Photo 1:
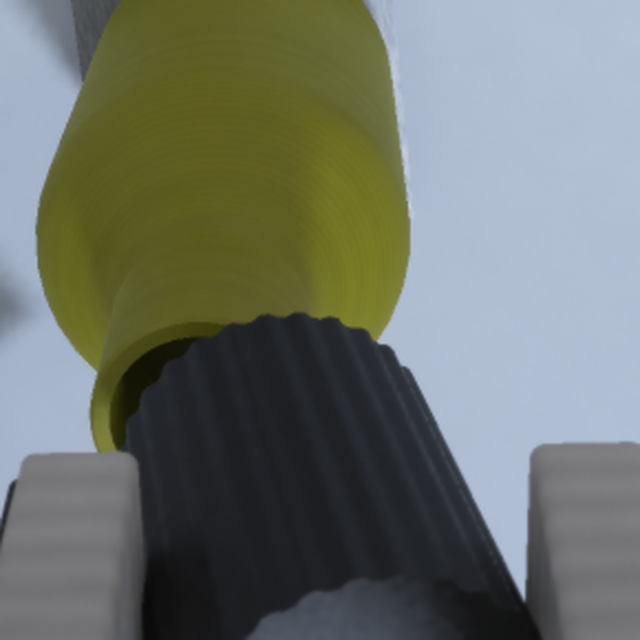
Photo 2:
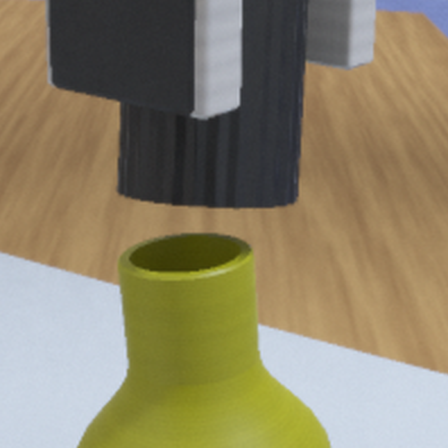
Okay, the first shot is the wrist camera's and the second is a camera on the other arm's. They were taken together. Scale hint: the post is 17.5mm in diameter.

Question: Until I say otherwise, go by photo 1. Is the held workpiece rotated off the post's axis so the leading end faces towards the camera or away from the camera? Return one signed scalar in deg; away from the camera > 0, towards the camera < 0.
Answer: +1
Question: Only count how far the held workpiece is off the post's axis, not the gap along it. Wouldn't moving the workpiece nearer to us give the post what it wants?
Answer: No
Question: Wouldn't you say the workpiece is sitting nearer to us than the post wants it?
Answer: Yes
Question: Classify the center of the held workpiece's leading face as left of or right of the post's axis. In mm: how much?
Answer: 6.0 mm right
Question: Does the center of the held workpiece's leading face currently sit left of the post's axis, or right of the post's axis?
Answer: right
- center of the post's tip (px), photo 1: x=201, y=420
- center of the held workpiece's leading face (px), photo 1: x=276, y=457
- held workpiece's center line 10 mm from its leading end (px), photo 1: x=302, y=541
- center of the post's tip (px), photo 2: x=185, y=253
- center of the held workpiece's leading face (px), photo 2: x=207, y=196
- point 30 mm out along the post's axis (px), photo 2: x=165, y=19
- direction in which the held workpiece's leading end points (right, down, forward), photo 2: [-0.04, 0.99, 0.14]
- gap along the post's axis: 5.9 mm
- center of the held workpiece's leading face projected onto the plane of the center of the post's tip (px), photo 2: x=210, y=239
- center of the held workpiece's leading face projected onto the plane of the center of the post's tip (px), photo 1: x=278, y=413
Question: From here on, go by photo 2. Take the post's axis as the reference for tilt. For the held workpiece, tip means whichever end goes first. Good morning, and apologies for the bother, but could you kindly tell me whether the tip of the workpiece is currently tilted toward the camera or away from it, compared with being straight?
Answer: Toward
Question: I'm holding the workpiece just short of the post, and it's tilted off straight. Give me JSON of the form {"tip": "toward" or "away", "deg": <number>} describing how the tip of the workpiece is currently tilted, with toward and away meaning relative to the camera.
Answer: {"tip": "toward", "deg": 9}
